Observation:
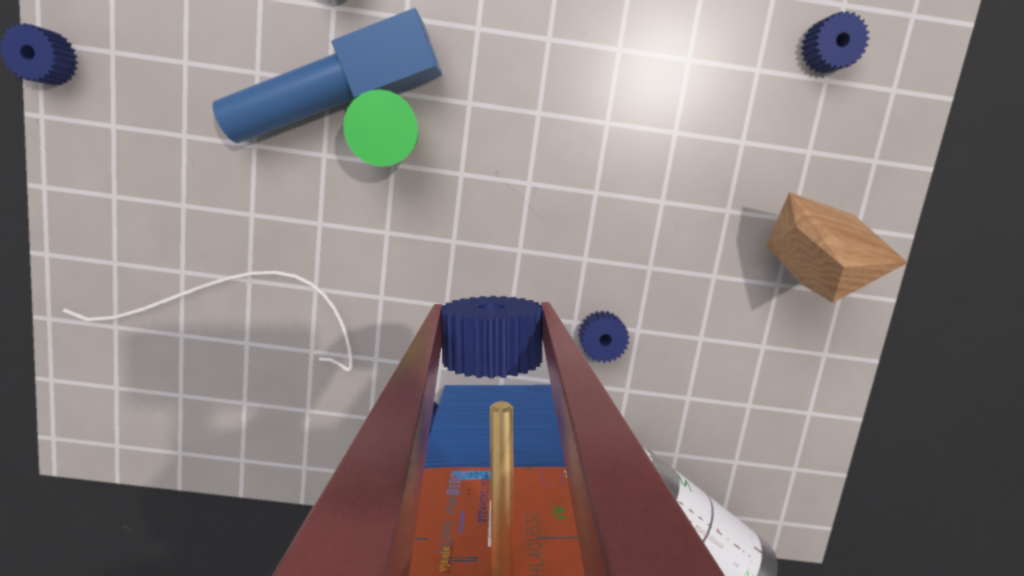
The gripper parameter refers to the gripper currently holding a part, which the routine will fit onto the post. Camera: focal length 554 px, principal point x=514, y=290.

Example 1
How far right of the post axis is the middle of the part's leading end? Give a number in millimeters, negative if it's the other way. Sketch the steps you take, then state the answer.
Leading end at x=492, y=360, post at x=501, y=404
Gap along the axis ≈ 14.0 mm
Pushed straight on, it lands at x=492, y=407
Its miss has a component of 8.6 px left
Scale that way ≈ 3.48 px/mm
Offset = 8.6 / 3.48 = 2.5 mm
Final answer: -2.5
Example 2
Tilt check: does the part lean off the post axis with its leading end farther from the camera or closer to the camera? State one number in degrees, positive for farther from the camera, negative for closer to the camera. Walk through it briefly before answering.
Leading end at x=492, y=360
10 mm back along its center line: x=492, y=326
If it were straight, that would be at x=492, y=326
The difference has a component of 0.0 px closer to the camera
At about 0.96 px/mm, that's 0.0 / 0.96 = 0.0 mm
Its tail end leans asin(0.0 / 10) = 0° that way
Final answer: 0
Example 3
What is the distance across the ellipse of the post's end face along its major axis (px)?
17
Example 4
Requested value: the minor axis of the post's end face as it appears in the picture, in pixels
7
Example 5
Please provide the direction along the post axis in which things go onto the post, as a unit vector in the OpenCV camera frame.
[0.00, 0.98, 0.20]
